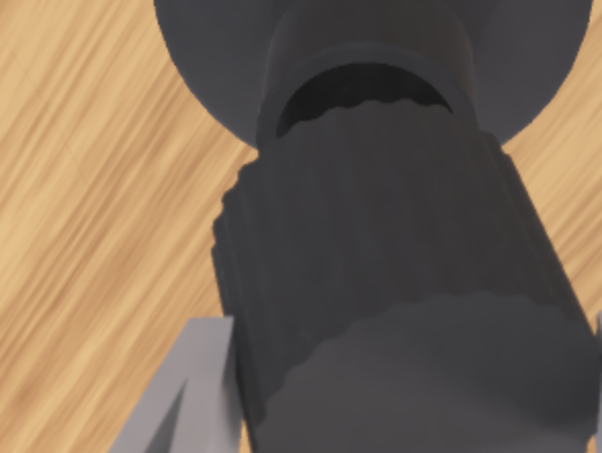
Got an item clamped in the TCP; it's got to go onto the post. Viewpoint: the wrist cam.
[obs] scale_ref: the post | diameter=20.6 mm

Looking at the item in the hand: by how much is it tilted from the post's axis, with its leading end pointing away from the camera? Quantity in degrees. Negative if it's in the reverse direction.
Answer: -6
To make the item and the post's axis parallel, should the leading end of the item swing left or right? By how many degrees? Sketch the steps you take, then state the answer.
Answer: Leading end at [370, 230]
20 mm back along its center line: [426, 400]
If it were straight, that would be at [365, 383]
The difference has a component of 62.3 px right
At about 13.56 px/mm, that's 62.3 / 13.56 = 4.6 mm
Its tail end leans asin(4.6 / 20) = 13° that way, so its leading end points left
Final answer: Right, 13 degrees
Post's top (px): [368, 143]
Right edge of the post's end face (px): [474, 148]
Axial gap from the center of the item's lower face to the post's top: 13.7 mm
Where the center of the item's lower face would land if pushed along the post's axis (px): [373, 147]
